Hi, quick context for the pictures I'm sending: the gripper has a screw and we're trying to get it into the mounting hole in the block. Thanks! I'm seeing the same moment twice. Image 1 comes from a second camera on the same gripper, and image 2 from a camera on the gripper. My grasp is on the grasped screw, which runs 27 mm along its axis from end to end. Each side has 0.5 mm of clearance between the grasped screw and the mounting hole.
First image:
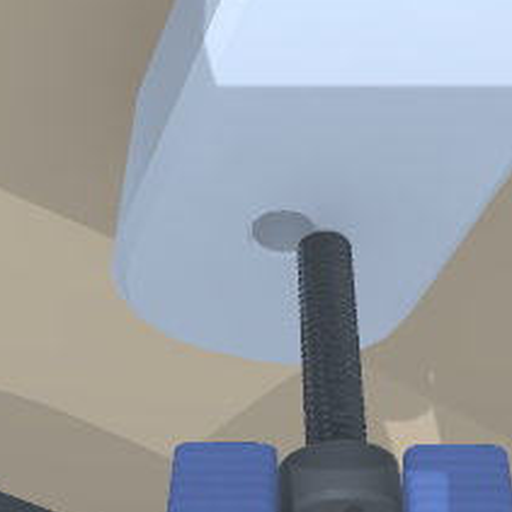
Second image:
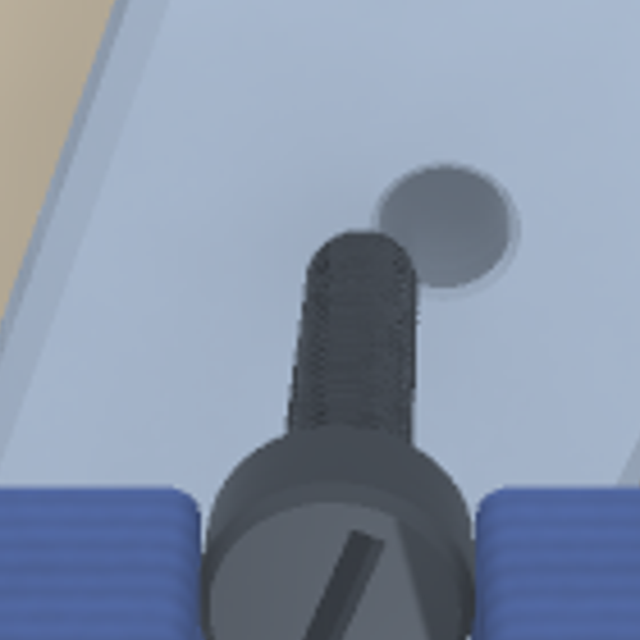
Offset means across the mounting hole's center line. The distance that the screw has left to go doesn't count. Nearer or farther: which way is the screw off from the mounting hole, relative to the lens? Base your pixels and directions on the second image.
Farther
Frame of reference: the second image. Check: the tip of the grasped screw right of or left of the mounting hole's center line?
Left
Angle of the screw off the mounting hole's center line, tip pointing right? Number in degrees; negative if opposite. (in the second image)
+2
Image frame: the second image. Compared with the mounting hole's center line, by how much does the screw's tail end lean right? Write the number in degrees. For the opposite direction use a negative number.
-2
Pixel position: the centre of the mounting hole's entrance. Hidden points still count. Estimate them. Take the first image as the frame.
[283, 235]
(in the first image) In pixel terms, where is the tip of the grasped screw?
[324, 246]
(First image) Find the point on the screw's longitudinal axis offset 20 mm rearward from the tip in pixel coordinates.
[336, 443]
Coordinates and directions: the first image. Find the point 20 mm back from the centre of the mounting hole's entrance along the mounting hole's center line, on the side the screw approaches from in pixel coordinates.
[279, 423]
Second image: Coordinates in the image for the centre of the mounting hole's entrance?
[444, 232]
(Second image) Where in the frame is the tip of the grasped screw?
[362, 278]
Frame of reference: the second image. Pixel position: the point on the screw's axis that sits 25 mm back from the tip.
[337, 581]
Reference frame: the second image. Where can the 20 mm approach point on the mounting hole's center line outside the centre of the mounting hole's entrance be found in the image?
[466, 456]
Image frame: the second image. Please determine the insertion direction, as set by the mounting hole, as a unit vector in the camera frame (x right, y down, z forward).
[0.00, -0.41, 0.91]
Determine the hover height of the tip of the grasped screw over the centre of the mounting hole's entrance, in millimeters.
2.3 mm
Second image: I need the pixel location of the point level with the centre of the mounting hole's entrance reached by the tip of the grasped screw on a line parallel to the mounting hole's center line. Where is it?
[361, 256]
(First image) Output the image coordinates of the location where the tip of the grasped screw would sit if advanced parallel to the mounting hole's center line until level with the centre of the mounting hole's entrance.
[324, 227]
